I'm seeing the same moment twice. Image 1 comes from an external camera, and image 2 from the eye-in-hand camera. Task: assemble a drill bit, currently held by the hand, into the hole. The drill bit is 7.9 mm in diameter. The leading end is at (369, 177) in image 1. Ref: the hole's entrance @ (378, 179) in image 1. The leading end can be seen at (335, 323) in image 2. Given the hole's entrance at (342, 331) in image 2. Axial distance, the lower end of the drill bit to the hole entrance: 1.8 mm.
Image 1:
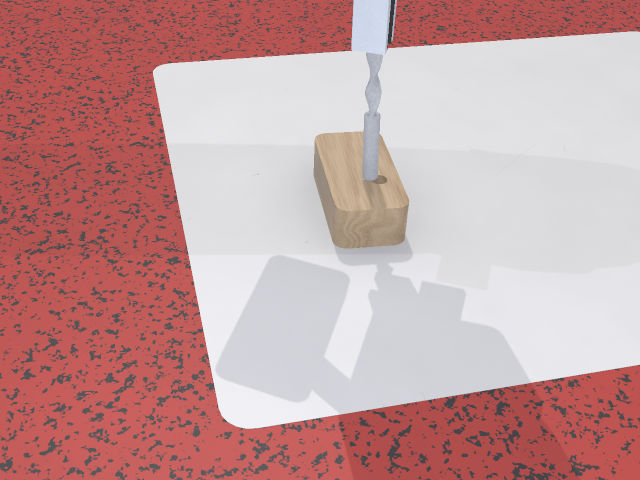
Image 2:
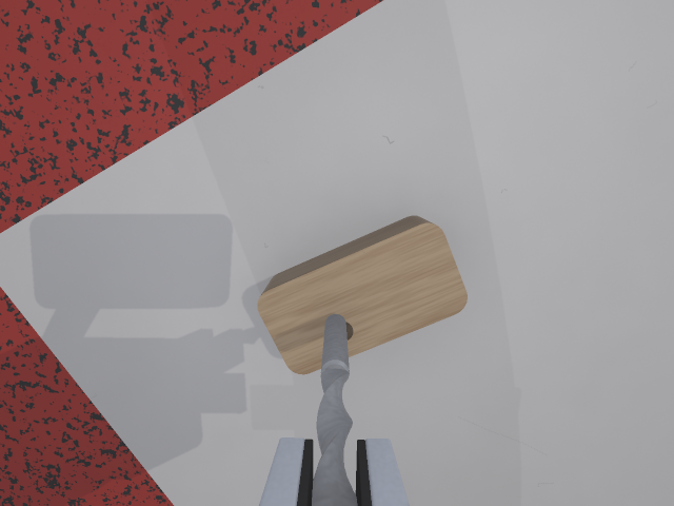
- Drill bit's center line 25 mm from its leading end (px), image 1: (371, 134)
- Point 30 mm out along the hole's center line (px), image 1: (383, 128)
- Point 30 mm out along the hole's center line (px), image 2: (343, 375)
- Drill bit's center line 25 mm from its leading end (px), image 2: (335, 354)
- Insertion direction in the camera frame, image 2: [0.00, -0.22, 0.98]
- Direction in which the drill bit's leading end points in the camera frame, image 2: [0.00, -0.18, 0.98]
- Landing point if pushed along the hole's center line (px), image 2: (335, 321)
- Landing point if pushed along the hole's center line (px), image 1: (369, 180)
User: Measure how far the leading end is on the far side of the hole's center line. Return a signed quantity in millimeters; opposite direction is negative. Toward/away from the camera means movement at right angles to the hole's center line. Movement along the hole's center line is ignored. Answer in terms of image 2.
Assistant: -4.3
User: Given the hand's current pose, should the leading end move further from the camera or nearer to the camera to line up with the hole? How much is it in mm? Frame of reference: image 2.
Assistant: 4.3 mm further
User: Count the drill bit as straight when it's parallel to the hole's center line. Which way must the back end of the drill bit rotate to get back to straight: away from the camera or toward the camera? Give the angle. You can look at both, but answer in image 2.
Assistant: Away from the camera, 2°
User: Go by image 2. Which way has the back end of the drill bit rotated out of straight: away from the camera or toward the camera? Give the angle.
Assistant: Toward the camera, 2°
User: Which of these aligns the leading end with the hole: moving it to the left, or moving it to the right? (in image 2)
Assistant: Right
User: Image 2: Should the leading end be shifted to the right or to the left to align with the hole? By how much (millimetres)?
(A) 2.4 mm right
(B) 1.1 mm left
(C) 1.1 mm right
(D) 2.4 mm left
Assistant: A
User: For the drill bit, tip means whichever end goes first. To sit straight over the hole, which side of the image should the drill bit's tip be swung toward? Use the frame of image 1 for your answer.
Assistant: Left
